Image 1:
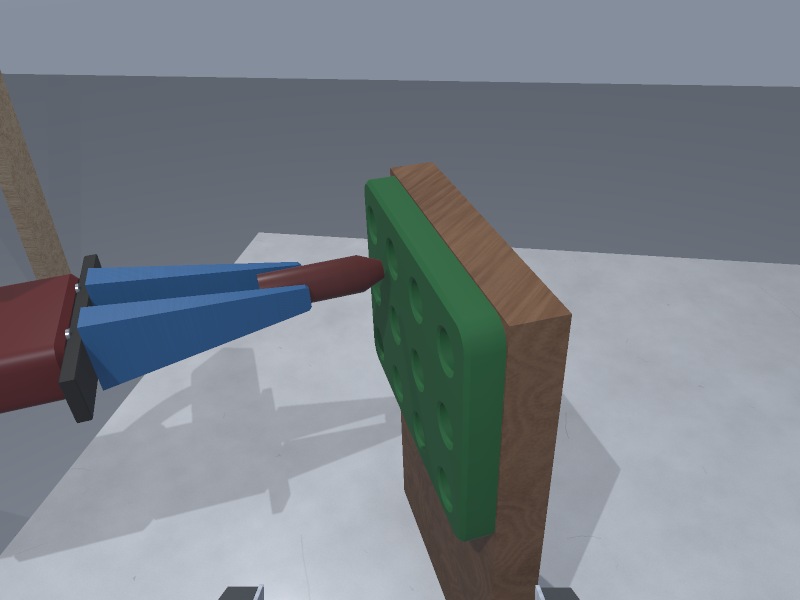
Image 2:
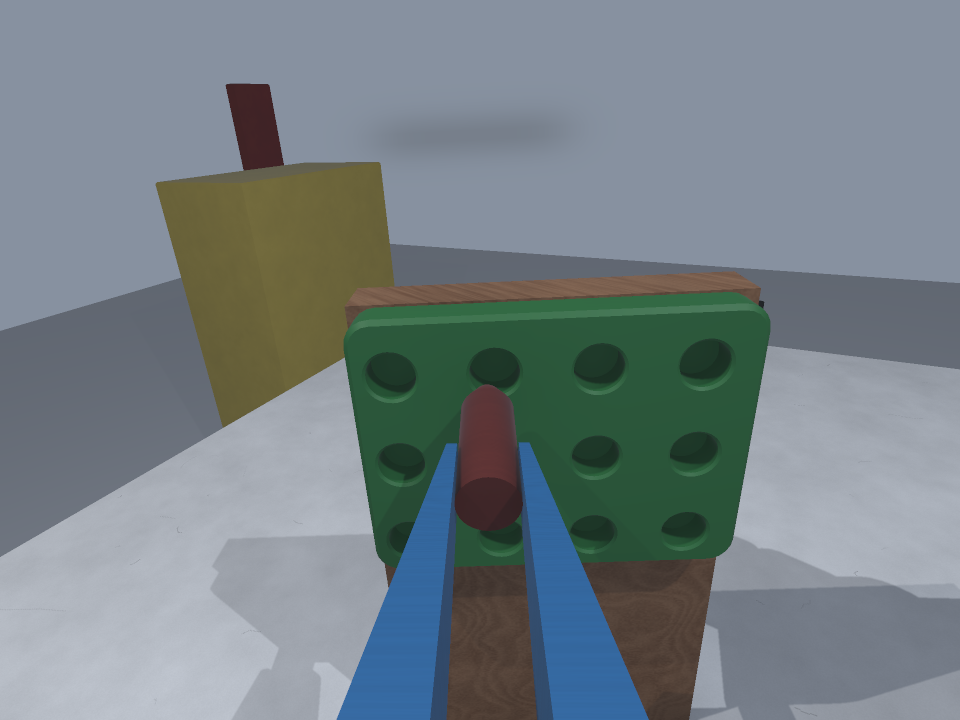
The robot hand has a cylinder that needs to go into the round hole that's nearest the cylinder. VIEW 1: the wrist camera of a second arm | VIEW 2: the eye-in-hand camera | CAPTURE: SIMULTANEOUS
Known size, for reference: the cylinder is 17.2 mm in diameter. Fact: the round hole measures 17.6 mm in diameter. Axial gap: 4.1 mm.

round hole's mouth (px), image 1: (391, 259)
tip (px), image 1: (381, 269)
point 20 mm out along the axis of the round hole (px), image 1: (348, 266)
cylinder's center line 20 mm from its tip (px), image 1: (339, 277)
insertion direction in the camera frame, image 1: [0.96, -0.18, 0.22]
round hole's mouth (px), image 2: (494, 373)
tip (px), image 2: (487, 395)
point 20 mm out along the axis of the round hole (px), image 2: (495, 401)
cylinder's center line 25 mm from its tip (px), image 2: (487, 436)
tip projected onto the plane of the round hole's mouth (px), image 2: (487, 390)
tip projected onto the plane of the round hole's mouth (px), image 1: (390, 267)
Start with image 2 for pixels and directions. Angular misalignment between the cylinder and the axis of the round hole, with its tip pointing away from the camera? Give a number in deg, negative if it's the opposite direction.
-2
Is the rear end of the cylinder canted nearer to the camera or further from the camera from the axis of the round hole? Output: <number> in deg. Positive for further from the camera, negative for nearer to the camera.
2
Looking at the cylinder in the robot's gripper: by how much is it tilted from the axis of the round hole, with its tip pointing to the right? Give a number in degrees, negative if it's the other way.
0
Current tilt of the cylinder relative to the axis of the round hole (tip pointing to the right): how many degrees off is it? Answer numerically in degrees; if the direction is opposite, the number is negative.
0
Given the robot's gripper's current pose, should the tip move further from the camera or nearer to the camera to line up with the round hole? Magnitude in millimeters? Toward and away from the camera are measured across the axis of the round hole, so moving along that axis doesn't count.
6.1 mm nearer
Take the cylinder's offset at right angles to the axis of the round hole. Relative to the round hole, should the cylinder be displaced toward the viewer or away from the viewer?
Toward the viewer
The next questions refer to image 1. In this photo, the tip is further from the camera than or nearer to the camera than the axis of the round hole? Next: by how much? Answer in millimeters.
5.5 mm further
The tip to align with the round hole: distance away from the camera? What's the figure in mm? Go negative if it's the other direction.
-5.5
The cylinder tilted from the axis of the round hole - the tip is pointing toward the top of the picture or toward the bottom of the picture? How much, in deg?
2° up
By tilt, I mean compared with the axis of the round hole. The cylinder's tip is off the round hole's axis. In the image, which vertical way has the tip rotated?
Up
